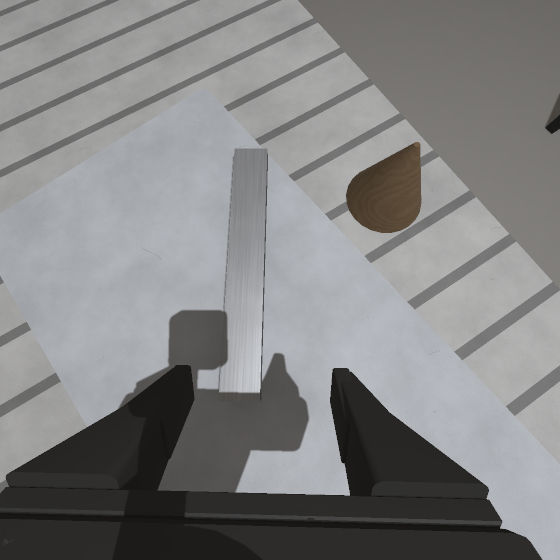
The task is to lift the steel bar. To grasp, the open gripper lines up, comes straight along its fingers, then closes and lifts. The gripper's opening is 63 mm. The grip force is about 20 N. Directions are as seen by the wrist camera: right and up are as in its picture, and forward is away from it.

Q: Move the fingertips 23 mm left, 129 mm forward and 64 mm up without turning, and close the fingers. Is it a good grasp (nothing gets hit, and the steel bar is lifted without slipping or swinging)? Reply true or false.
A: true
